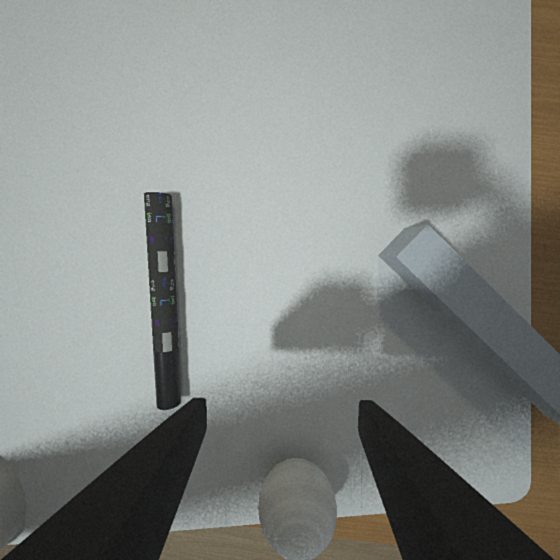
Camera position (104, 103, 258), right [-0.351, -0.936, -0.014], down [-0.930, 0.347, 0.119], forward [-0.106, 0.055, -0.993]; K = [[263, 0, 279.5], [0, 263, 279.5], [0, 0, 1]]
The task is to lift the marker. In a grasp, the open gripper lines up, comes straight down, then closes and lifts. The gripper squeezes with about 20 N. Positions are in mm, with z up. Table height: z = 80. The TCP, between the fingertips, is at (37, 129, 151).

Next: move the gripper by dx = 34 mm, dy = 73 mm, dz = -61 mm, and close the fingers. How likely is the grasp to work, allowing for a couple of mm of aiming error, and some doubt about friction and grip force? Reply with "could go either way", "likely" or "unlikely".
could go either way

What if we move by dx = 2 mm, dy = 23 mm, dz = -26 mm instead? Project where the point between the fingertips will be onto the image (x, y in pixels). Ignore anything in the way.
(241, 393)

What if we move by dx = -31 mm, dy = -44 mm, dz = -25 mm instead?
(379, 409)

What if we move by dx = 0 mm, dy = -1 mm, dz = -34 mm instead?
(285, 375)

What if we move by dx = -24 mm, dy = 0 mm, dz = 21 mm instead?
(305, 507)
